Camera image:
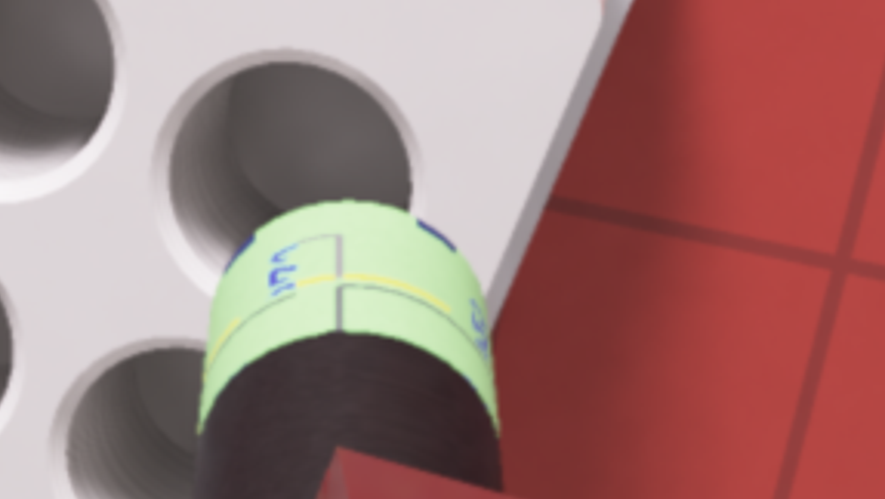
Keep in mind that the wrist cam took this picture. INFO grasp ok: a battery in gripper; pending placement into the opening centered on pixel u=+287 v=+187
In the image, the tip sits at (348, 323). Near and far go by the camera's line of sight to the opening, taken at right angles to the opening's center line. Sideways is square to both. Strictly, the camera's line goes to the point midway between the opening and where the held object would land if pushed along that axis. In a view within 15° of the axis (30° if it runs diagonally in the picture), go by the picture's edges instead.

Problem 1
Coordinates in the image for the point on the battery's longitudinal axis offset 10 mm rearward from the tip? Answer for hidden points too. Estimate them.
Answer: (348, 402)

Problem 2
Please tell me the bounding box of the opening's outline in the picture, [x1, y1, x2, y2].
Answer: [165, 64, 411, 307]

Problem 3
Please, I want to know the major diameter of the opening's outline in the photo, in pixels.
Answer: 249 px

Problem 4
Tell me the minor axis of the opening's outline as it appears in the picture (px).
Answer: 238 px

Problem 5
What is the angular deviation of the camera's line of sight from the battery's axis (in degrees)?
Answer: 29.7°

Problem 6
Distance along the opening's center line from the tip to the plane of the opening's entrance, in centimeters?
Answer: 2.65 cm

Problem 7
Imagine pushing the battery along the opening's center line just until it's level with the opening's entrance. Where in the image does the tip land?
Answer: (393, 229)

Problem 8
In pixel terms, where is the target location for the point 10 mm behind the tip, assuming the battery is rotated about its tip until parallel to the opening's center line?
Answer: (327, 366)

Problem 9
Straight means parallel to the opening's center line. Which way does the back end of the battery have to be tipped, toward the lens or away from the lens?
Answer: Toward the lens

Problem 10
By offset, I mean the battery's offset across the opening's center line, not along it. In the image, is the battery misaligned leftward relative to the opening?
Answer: No

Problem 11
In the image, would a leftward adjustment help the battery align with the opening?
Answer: Yes

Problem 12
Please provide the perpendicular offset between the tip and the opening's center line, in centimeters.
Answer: 0.87 cm
